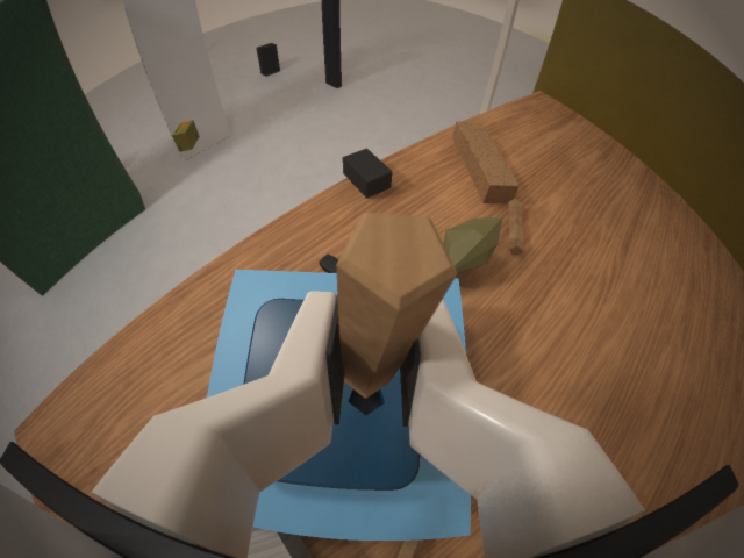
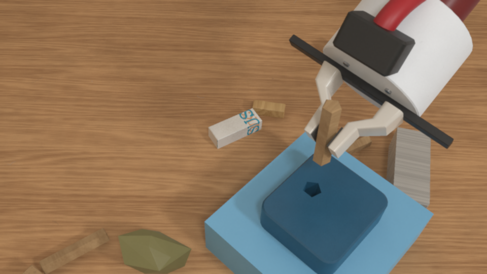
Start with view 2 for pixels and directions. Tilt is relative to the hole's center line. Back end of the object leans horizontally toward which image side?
Left
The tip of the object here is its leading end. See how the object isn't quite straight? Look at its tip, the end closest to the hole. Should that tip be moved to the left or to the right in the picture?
Left
